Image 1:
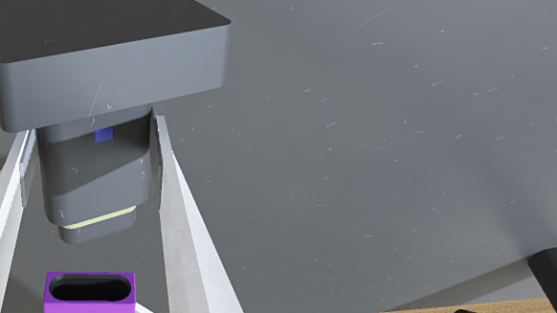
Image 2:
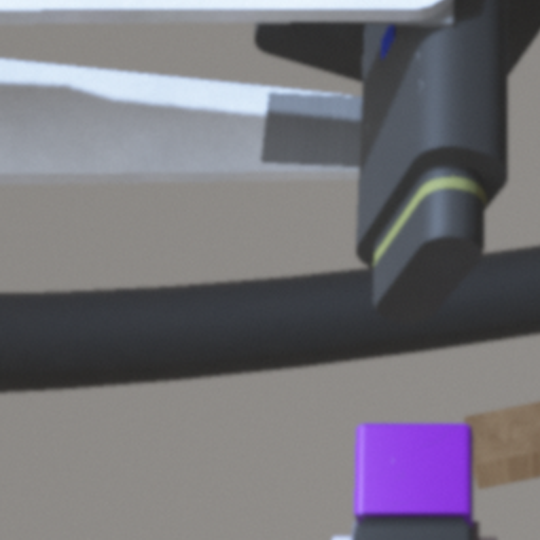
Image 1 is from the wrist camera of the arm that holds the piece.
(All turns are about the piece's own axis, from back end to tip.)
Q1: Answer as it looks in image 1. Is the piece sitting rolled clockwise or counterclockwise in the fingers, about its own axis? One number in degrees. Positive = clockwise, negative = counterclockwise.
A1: -24

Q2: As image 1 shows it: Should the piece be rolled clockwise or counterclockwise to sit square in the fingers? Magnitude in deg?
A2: 24° clockwise

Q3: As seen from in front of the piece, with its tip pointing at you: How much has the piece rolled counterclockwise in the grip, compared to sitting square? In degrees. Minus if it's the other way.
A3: -24

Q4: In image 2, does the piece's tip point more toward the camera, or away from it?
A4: Toward

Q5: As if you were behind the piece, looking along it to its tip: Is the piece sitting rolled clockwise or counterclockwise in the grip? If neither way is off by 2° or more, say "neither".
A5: Counterclockwise
